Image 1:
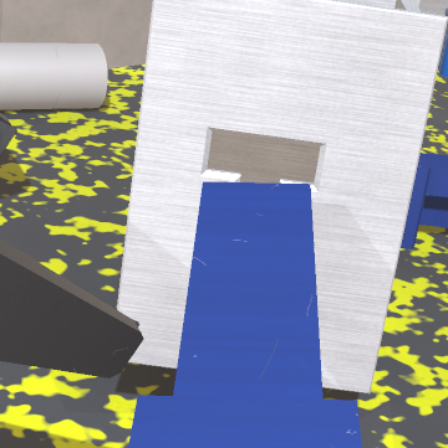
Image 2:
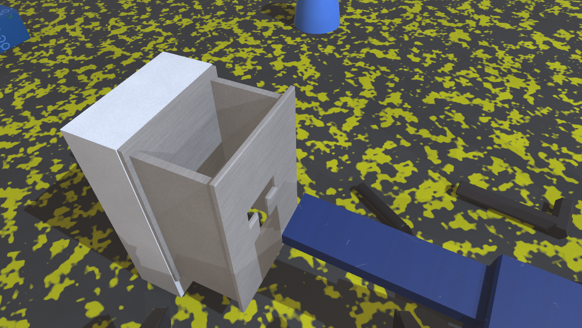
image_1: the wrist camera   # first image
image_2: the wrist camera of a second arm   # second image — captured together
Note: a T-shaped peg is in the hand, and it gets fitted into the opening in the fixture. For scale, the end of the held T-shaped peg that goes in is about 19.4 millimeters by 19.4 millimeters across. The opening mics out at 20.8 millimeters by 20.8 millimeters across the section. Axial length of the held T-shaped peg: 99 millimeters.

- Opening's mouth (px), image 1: (258, 190)
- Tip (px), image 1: (255, 230)
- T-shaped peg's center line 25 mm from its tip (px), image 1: (253, 301)
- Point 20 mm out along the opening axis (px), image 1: (258, 232)
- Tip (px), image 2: (293, 225)
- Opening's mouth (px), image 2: (264, 210)
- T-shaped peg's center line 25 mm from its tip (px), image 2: (355, 251)
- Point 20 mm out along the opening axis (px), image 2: (312, 227)
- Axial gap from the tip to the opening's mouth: 12 mm
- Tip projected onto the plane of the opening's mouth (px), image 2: (265, 214)
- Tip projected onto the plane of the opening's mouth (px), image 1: (256, 204)
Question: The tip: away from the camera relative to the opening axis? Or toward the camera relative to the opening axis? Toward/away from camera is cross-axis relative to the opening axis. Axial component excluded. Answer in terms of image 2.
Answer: Away
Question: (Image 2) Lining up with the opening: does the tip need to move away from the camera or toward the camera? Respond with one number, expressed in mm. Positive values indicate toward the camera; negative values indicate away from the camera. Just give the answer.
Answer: 2
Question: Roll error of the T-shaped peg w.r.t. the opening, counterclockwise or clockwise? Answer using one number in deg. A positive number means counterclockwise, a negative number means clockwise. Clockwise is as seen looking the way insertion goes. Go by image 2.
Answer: 7.2
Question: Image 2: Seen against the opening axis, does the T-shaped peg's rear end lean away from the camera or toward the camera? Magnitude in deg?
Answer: 3.4° away
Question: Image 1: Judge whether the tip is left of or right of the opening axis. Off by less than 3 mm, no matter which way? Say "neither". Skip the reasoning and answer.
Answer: neither
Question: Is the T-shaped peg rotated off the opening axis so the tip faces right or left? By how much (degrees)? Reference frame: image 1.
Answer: 0.6° right
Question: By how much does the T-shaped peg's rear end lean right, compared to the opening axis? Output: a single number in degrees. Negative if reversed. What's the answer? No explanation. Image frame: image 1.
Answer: -0.6
